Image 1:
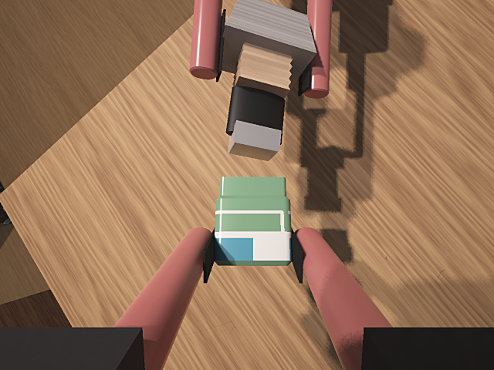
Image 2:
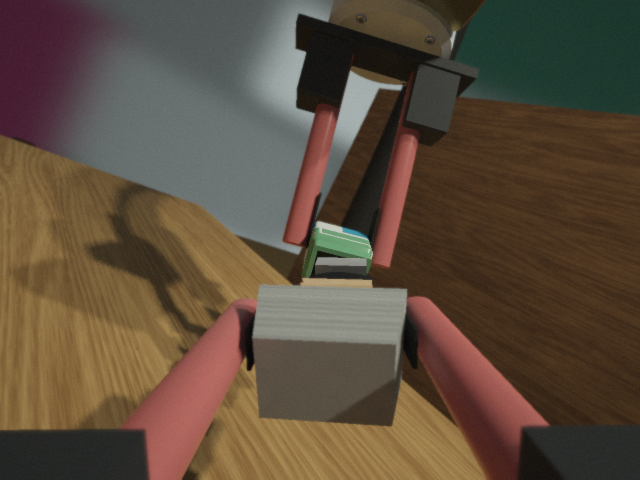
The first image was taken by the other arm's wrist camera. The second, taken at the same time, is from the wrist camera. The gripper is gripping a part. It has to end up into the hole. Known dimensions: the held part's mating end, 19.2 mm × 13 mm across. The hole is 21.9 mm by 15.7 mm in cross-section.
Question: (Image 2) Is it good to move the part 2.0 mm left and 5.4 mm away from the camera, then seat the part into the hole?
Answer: No. Tilt the part's tail end 5° right and 2° away from the camera, pivoting on its leading end. Twist it 16° clockwise, as seen from its tail end. Then make that move, and slide it straight in.

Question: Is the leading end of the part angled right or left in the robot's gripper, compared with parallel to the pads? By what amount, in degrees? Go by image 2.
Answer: Right, 5°
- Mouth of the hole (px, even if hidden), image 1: [253, 184]
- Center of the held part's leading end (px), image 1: [252, 152]
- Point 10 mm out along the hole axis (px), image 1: [253, 162]
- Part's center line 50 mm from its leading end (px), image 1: [263, 53]
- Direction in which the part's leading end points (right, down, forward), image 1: [-0.10, 0.96, -0.26]
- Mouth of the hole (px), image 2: [337, 272]
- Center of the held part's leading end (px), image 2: [342, 272]
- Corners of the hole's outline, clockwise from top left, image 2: [317, 250], [366, 262], [356, 294], [308, 282]
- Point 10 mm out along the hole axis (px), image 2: [337, 282]
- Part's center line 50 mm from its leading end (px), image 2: [330, 340]
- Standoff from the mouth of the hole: 12.2 mm
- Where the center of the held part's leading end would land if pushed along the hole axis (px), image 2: [341, 261]
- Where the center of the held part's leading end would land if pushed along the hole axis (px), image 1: [252, 180]
